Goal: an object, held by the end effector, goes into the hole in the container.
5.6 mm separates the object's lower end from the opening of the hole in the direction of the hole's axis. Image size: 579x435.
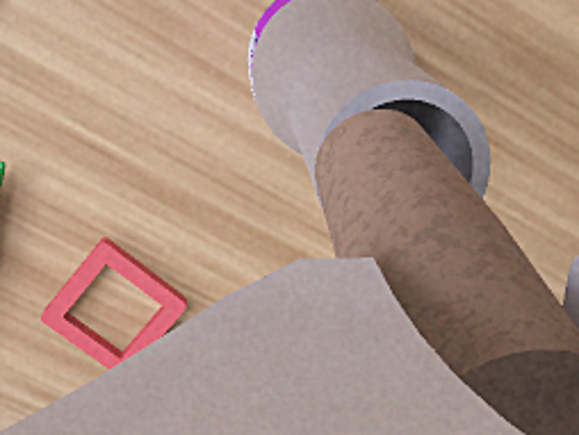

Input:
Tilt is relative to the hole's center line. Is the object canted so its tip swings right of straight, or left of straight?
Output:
Left
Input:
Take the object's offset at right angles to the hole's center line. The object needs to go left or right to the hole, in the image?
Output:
Right
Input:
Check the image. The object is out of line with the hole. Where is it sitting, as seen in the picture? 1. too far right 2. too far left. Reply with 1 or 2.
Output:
2
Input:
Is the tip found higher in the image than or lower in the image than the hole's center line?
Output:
Higher
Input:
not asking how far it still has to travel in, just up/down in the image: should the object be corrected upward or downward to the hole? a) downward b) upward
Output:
a
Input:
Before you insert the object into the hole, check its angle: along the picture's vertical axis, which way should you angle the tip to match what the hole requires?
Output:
Down
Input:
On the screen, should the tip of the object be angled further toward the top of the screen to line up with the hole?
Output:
No
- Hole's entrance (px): (402, 170)
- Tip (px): (372, 163)
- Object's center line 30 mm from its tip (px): (462, 339)
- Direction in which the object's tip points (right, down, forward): [-0.16, -0.63, 0.76]
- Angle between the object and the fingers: 13°
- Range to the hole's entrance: 11.3 cm
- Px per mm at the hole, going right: 8.9
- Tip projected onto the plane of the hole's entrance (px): (365, 152)
